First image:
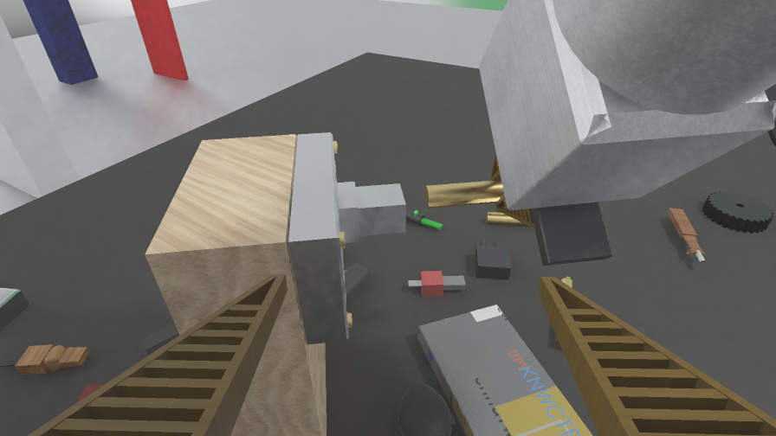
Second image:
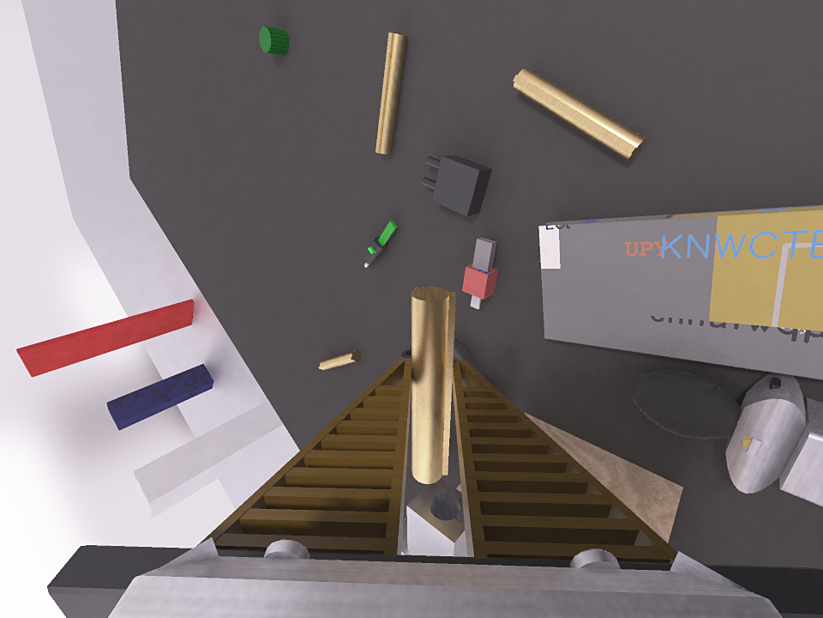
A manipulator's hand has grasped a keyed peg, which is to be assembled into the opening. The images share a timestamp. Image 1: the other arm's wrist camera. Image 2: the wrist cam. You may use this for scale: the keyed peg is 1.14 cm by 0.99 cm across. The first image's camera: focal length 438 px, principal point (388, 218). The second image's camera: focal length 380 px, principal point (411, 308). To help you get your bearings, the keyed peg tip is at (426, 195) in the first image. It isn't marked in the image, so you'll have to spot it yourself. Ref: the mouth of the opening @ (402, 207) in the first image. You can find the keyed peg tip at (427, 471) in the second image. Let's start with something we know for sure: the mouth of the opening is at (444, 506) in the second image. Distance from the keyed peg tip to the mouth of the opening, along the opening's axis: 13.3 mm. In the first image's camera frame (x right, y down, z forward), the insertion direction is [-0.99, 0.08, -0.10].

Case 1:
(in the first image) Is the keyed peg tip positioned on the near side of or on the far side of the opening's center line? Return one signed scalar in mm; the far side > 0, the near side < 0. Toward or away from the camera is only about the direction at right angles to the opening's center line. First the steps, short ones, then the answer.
The first image: tip at (426, 195), opening at (402, 207)
The second image: tip at (427, 471), opening at (444, 506)
Let g be the gap along the axis, d the offset away from the first image's camera, and s the offset downward in the first image
s ≈ -5.0 mm
In the first image it looks 12.7 mm out along the axis: 0.99 g - 0.13 d = 12.7
In the second image it looks 9.6 mm out along the axis: 0.62 g + 0.73 d + 0.29 s = 9.6
Solving: g = 13.3 mm, d = 3.8 mm
Answer: 3.8
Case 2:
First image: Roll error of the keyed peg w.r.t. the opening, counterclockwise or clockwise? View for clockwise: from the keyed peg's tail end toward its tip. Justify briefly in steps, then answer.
Across its tip, its midline runs from (425, 184) to (428, 206)
Matched to the opening, that would run from (424, 189) to (428, 201)
So it's rolled about 39° counterclockwise
Answer: Counterclockwise
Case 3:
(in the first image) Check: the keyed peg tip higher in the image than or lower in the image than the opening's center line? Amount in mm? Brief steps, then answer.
Tip at (426, 195), opening at (402, 207)
Gap along the axis ≈ 13.3 mm
Pushed straight in, it lands at (400, 197)
Its miss has a component of 10.0 px toward the top of the picture
Scale that way ≈ 1.99 px/mm
Offset = 10.0 / 1.99 = 5.0 mm
Answer: Higher, 5.0 mm
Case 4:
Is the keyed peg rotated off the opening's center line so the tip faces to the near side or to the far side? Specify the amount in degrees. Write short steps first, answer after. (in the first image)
Tip at (426, 195)
30 mm back along its center line: (483, 190)
If it were straight, that would be at (483, 190)
The difference has a component of 0.0 px to the near side
At about 0.62 px/mm, that's 0.0 / 0.62 = 0.0 mm
Its tail end leans asin(0.0 / 30) = 0° that way
Answer: 0°
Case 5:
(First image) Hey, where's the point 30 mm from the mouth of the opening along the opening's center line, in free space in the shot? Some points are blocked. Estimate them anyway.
(461, 202)
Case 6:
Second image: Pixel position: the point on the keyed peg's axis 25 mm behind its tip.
(428, 409)
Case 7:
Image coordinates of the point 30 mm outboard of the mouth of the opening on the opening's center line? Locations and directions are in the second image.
(447, 437)
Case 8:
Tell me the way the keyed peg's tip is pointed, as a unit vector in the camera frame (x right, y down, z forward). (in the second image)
[0.01, 0.91, 0.42]
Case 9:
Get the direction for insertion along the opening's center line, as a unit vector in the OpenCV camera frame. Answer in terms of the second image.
[0.01, 0.91, 0.42]
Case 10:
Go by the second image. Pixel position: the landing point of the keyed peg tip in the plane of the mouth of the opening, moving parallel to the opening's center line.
(426, 499)
